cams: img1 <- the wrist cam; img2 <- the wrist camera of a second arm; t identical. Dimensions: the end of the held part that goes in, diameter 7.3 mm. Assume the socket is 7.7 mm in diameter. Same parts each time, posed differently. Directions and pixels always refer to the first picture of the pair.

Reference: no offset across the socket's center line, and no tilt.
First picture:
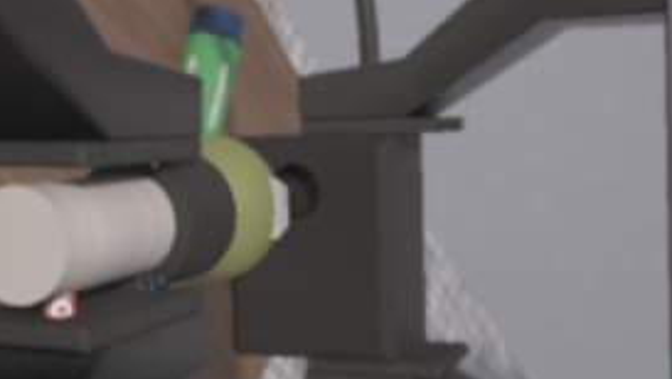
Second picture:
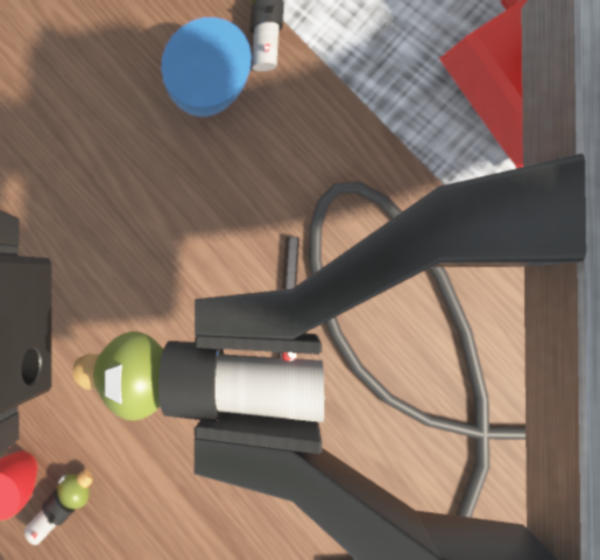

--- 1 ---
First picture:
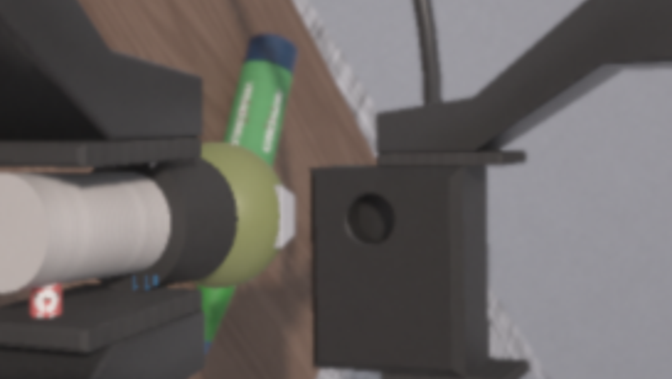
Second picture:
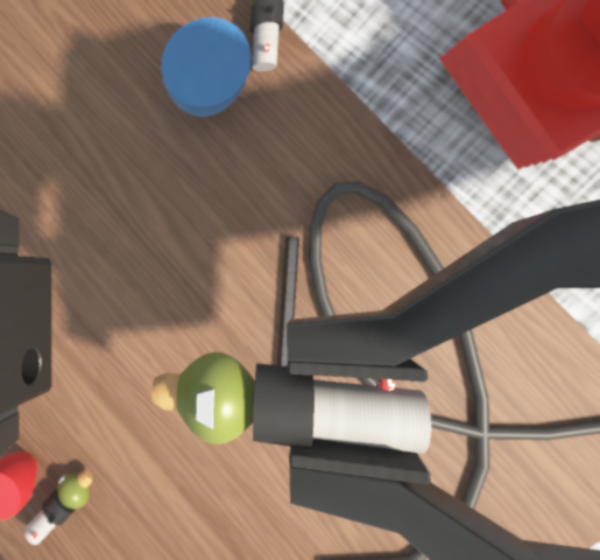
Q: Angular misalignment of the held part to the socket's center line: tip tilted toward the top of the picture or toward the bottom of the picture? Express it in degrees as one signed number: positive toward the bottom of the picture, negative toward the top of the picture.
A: 3
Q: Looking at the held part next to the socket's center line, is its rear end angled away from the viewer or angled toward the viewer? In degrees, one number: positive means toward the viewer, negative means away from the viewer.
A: -2
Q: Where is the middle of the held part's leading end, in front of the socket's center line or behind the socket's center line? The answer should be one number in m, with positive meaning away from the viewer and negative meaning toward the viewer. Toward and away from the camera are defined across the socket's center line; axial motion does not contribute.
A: 0.0026
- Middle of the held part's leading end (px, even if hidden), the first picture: (270, 210)
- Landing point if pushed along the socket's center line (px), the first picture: (349, 197)

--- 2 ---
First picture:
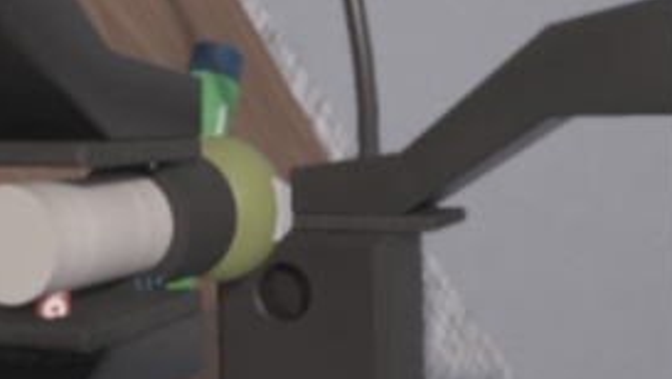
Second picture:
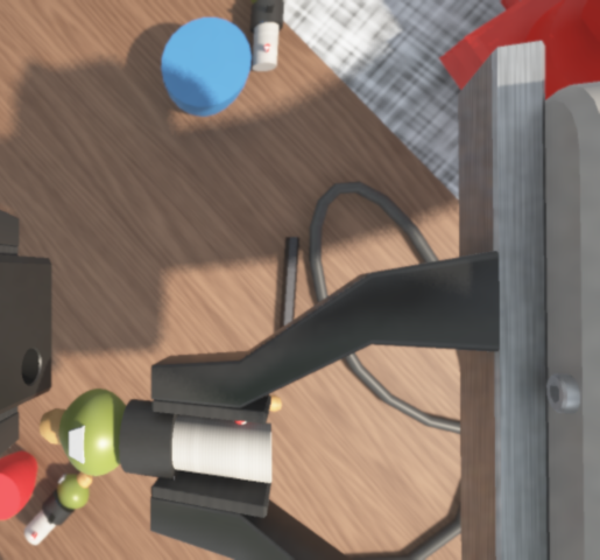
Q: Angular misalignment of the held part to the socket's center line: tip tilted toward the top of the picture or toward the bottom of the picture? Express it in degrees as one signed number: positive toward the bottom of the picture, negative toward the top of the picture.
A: 1
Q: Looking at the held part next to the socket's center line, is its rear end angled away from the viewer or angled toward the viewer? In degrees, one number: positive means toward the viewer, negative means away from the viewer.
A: -2
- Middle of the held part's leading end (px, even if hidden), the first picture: (263, 199)
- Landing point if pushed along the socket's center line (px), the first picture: (272, 198)

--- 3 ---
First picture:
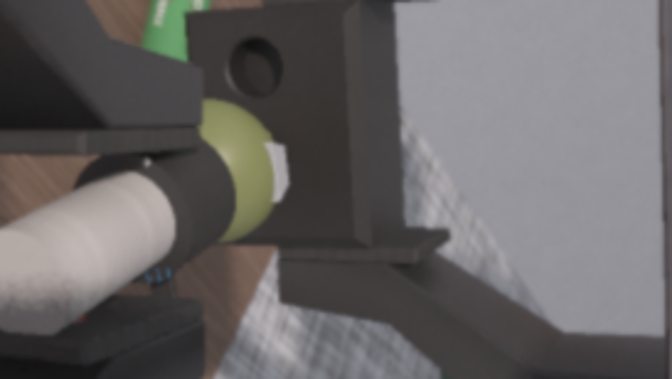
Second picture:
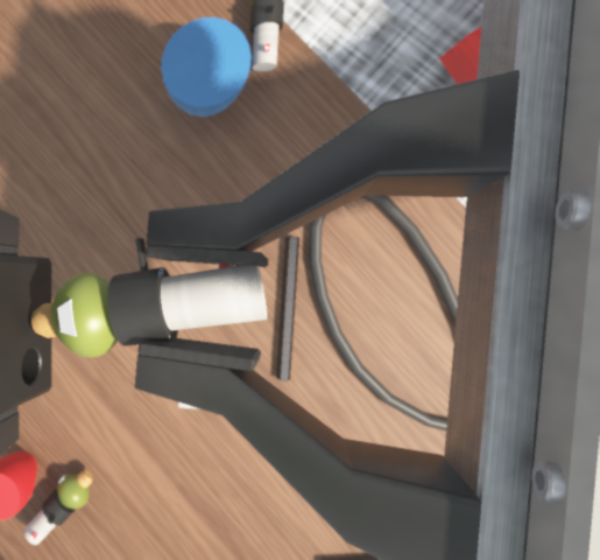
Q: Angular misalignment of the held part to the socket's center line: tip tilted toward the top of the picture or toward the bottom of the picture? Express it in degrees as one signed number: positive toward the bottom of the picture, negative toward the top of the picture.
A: -9
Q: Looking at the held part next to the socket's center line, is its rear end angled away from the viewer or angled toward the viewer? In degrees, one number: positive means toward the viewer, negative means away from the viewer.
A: -2
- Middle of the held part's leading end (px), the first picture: (255, 143)
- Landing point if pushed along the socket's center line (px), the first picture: (261, 142)
